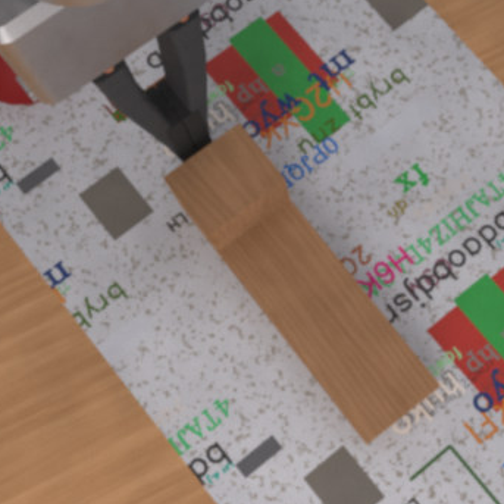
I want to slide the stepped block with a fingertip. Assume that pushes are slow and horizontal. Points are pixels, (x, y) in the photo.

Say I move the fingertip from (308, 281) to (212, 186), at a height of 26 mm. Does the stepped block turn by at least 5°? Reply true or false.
false
